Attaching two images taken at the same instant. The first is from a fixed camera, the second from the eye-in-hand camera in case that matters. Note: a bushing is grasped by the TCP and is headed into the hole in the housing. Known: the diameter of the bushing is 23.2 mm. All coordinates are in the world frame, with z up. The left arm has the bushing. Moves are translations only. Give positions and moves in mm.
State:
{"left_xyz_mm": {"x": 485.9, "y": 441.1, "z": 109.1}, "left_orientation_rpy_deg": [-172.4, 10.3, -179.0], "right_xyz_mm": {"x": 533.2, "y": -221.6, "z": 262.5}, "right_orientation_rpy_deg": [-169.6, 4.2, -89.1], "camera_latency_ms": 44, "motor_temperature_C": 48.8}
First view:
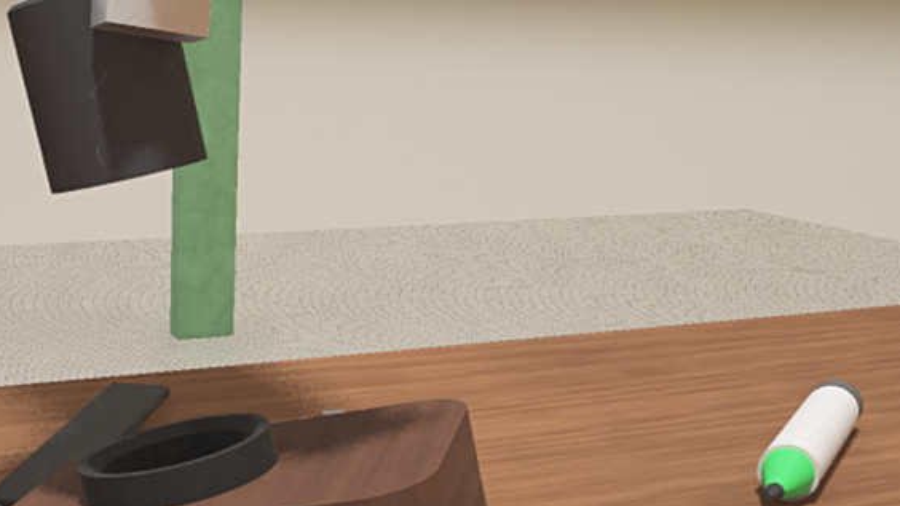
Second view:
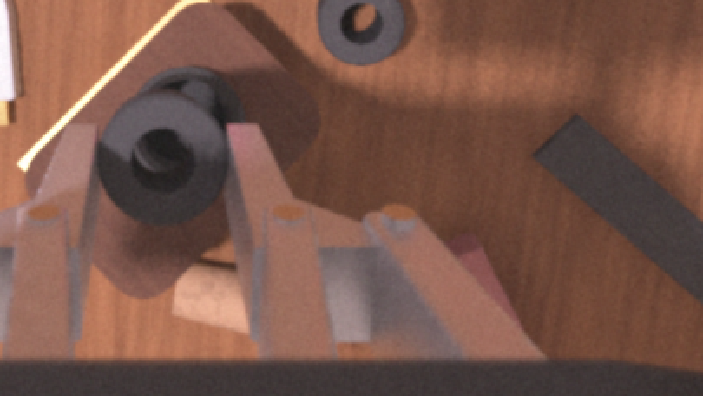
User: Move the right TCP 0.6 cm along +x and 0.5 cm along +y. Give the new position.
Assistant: {"x": 539.2, "y": -216.6, "z": 262.5}
